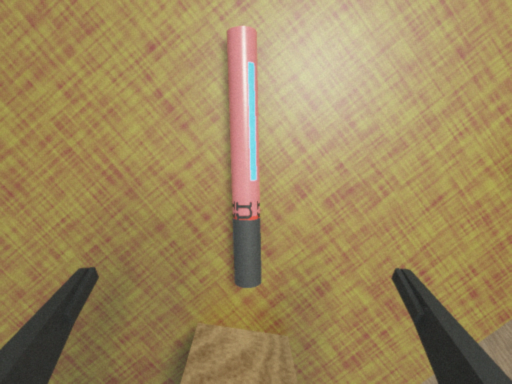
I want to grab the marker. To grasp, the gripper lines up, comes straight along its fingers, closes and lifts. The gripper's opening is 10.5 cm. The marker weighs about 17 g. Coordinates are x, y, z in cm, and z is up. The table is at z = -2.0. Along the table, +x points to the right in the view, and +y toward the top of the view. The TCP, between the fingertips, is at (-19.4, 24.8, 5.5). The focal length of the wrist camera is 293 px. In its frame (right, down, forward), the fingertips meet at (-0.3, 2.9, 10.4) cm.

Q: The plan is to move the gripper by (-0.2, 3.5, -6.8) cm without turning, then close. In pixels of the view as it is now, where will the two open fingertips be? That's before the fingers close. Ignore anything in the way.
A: (150, 161) and (334, 164)

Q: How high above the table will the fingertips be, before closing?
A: 0.7 cm

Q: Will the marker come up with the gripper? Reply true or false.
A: true
